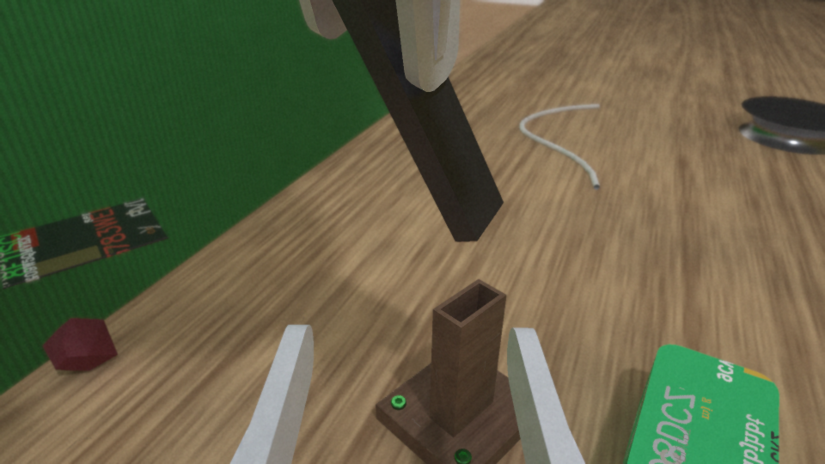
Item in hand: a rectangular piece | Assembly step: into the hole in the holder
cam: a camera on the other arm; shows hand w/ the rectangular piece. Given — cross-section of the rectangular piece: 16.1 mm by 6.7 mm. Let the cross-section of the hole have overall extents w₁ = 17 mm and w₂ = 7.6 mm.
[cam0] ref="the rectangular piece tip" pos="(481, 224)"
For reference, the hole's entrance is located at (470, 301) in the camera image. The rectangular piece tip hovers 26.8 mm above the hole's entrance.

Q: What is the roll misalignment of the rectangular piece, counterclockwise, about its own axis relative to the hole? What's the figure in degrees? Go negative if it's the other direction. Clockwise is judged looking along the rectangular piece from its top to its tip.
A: 12.6

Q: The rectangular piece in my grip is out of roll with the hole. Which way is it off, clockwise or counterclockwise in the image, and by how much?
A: Counterclockwise, by 12.6°.

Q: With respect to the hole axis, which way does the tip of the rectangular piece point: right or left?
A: Right

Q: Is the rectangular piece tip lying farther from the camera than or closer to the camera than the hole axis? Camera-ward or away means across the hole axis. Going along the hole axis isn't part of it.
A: Closer

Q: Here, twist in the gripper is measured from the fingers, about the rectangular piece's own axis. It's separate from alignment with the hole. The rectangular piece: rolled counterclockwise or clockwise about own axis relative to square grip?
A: Counterclockwise

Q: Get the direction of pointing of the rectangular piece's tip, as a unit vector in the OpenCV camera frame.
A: [0.43, 0.79, 0.43]

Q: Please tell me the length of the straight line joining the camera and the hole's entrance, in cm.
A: 15.4 cm

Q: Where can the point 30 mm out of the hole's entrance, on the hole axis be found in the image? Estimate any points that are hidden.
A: (477, 210)

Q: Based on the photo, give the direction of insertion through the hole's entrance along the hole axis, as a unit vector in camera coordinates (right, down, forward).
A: [0.00, 0.84, 0.54]

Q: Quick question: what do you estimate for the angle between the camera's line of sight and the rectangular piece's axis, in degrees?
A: 61.9

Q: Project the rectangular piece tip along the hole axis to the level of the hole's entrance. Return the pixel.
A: (474, 305)
